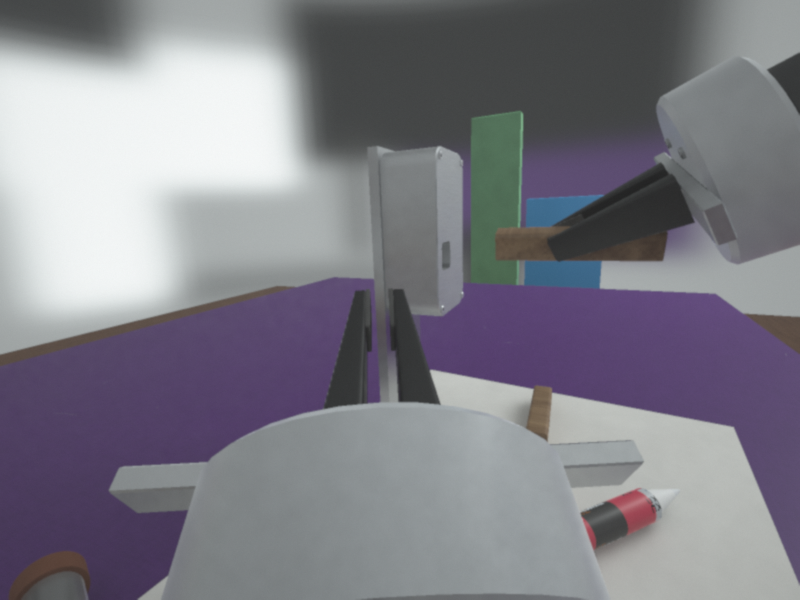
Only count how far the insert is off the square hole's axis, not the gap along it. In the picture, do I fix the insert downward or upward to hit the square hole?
Fix it downward in the picture.

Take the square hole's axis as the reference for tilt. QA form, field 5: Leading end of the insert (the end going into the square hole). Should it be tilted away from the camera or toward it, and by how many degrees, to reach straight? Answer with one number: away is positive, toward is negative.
3°

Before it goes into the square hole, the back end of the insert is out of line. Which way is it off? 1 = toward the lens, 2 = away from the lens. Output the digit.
2
